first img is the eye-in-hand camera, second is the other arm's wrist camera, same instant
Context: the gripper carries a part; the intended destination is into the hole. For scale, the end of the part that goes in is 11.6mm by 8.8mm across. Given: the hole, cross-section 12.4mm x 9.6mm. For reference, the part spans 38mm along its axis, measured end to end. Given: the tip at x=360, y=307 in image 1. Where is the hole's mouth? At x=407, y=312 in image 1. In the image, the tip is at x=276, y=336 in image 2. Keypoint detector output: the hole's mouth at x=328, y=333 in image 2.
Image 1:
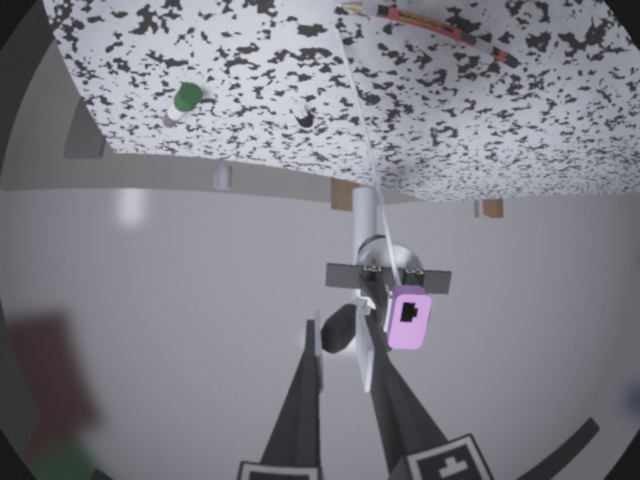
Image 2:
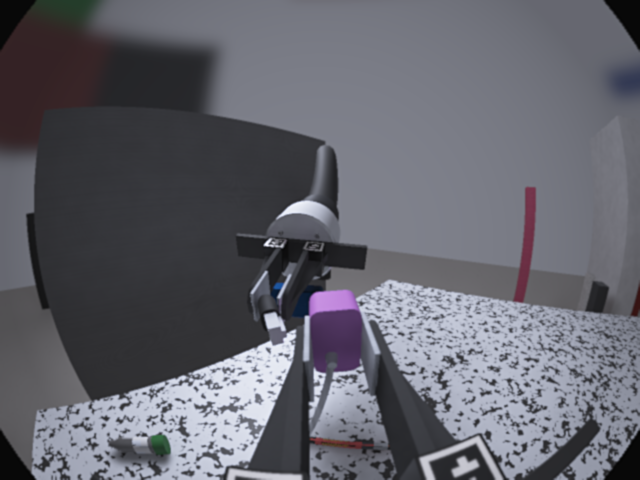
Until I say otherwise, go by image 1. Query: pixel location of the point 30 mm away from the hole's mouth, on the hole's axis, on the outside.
x=419, y=339

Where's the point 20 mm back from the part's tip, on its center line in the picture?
x=347, y=322

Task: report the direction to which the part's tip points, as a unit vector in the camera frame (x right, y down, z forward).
[0.47, -0.09, 0.88]

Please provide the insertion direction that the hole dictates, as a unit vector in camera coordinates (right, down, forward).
[0.17, -0.11, 0.98]

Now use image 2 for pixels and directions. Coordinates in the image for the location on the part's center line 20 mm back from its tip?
x=270, y=317

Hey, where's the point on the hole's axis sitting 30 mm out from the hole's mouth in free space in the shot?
x=325, y=304

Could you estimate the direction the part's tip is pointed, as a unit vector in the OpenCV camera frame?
[0.34, 0.22, -0.91]

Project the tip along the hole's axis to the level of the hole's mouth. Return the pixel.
x=275, y=339

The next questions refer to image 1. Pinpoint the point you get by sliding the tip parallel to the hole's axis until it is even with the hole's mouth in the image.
x=360, y=306

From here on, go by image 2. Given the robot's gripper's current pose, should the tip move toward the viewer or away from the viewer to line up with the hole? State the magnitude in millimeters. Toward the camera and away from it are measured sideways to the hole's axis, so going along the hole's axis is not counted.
6 mm toward

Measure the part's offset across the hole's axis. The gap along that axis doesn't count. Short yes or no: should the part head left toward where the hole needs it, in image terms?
No

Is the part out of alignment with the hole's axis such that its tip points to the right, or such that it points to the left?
right

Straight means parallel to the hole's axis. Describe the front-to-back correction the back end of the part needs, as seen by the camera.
Leaning toward the camera
